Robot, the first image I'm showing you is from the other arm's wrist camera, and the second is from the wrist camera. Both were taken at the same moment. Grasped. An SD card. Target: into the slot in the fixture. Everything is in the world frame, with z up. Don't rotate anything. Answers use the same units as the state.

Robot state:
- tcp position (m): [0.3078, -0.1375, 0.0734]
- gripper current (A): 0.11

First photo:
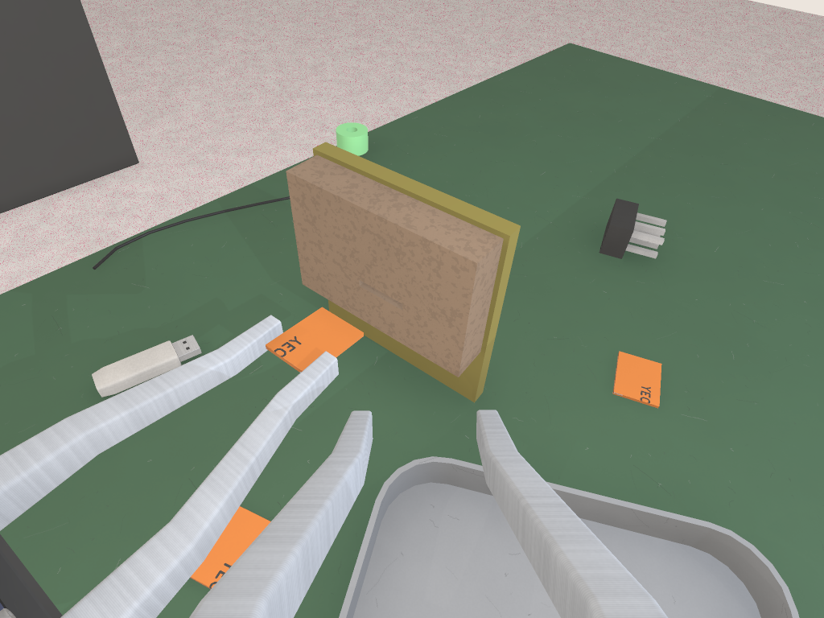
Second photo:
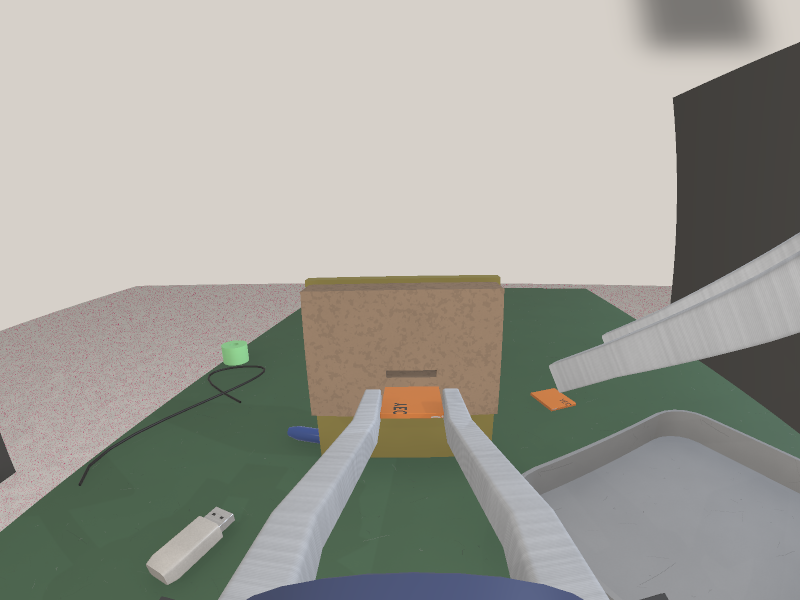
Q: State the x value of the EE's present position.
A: 0.3078

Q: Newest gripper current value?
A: 0.11 A
